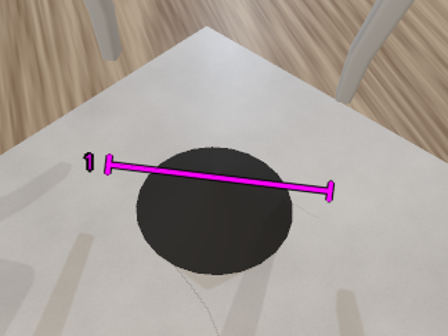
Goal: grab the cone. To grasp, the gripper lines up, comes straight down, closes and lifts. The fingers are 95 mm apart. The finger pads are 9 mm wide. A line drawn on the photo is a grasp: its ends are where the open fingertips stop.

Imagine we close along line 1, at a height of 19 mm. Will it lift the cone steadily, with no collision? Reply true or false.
false
